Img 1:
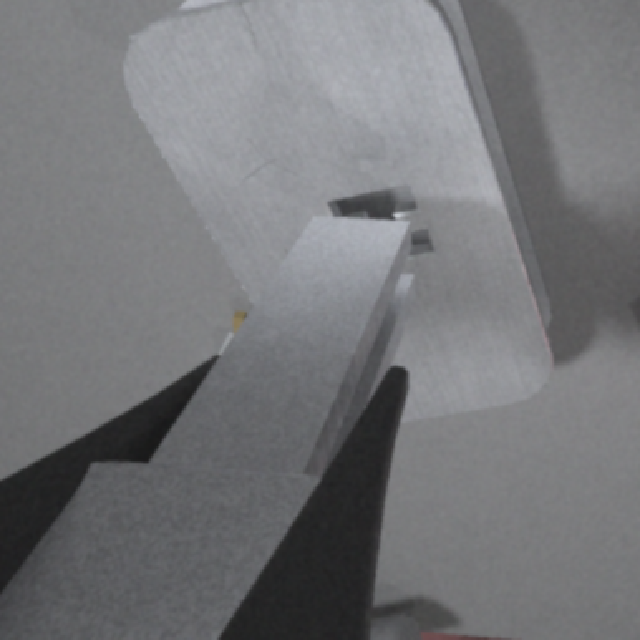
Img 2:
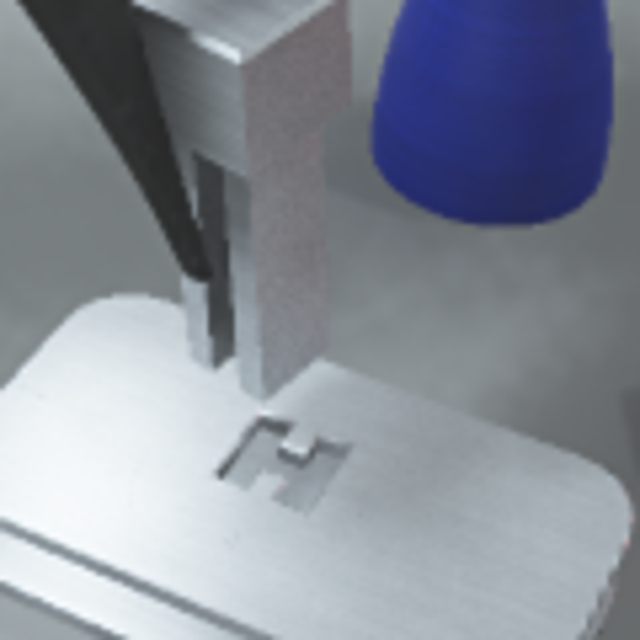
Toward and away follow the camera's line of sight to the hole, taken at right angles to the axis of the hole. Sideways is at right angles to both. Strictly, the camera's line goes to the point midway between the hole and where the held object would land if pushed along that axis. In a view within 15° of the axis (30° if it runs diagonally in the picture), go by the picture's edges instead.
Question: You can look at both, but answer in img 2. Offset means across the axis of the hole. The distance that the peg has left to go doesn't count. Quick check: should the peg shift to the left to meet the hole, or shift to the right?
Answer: It should shift to the right.

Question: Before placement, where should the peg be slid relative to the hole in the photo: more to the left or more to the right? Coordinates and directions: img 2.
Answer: It should be slid more to the right.

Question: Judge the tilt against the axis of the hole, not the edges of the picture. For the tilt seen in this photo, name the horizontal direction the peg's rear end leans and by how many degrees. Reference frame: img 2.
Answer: Left, 5°

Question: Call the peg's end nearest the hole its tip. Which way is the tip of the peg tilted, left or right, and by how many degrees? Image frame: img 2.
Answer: Right, 5 degrees

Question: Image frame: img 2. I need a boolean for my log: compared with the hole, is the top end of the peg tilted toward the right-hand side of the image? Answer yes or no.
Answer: no

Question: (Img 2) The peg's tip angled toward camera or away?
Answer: away

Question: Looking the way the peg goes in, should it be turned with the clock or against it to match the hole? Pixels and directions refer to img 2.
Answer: Against it

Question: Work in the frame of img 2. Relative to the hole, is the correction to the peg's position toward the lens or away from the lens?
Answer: Toward the lens

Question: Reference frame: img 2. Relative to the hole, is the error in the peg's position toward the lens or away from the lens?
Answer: Away from the lens

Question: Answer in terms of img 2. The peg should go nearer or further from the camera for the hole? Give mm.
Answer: Nearer, 5.9 mm.
